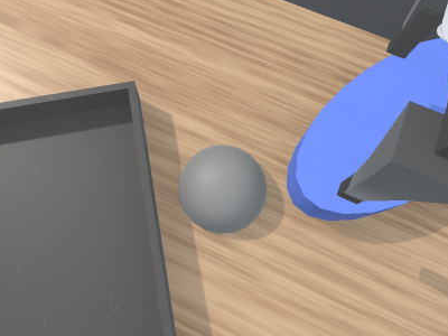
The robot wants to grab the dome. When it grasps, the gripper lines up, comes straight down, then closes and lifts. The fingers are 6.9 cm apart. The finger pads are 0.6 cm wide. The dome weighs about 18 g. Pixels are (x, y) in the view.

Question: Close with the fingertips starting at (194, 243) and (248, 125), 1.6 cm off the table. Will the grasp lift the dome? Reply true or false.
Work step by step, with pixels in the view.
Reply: Way in: clear.
The fingers overlap it by 0.8 cm from their tips.
They meet a corner or a slope.
That's too steep for friction to hold.
Answer: false
